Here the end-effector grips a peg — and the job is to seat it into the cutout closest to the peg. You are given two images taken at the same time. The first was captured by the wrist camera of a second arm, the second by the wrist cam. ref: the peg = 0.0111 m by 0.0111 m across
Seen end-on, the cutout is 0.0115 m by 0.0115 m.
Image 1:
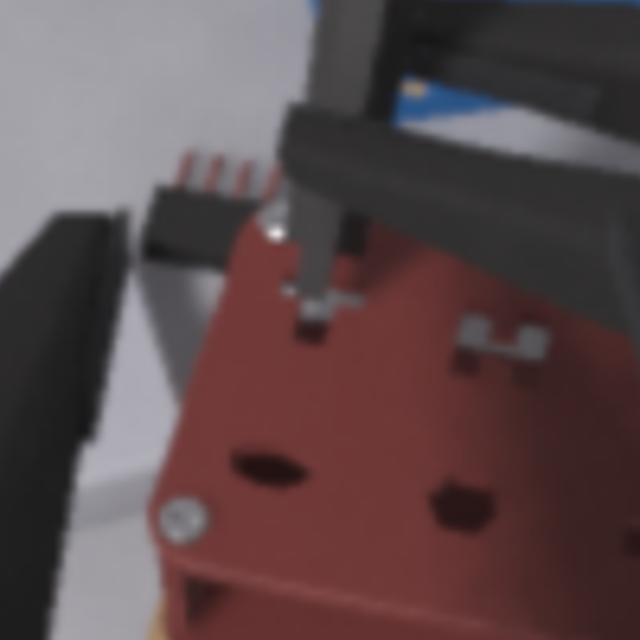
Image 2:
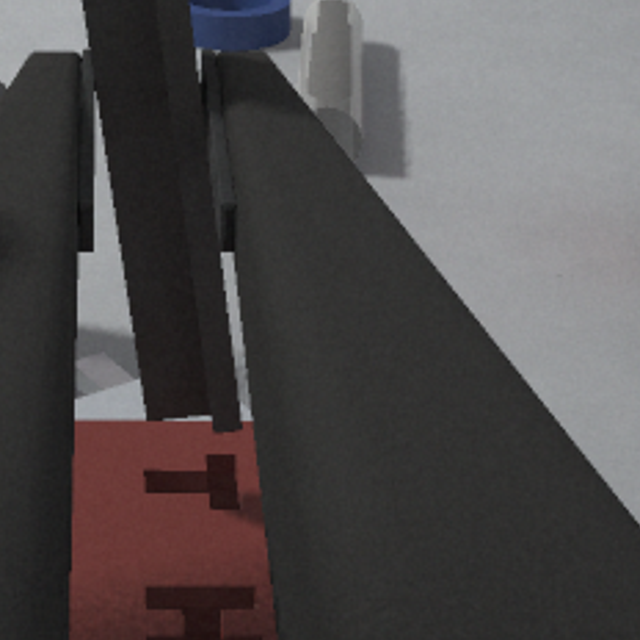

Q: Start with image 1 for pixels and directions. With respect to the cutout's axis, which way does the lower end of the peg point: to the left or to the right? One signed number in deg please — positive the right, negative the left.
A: -5.2
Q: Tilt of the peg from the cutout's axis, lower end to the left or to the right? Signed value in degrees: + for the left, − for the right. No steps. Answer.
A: 5.2
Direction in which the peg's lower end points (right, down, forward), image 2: [0.13, 0.91, 0.40]
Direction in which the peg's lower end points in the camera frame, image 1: [-0.09, 0.54, 0.84]
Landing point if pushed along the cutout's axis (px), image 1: [317, 311]
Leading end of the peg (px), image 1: [317, 266]
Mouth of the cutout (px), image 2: [191, 481]
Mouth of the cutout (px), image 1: [316, 310]
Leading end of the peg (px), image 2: [193, 408]
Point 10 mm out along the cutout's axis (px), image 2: [193, 407]
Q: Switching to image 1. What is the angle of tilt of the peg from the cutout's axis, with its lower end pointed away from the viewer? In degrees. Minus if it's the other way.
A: 9.2
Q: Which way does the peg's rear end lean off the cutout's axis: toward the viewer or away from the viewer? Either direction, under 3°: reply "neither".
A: Toward
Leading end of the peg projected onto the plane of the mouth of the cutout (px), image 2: [191, 482]
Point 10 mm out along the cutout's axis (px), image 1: [316, 266]
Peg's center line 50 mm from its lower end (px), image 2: [140, 29]
